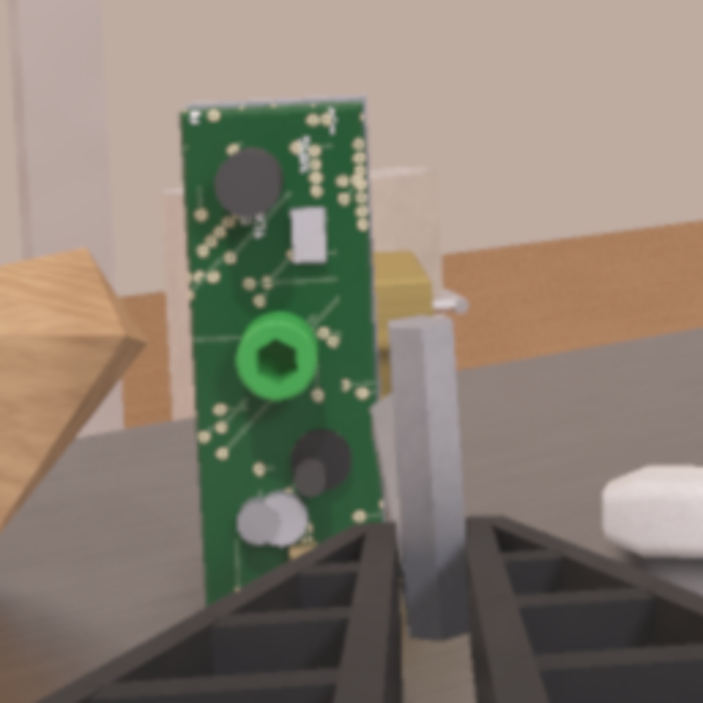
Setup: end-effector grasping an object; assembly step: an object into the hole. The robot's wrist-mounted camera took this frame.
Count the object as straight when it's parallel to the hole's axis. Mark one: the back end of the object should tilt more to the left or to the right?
left

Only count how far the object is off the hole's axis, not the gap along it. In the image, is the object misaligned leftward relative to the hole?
No
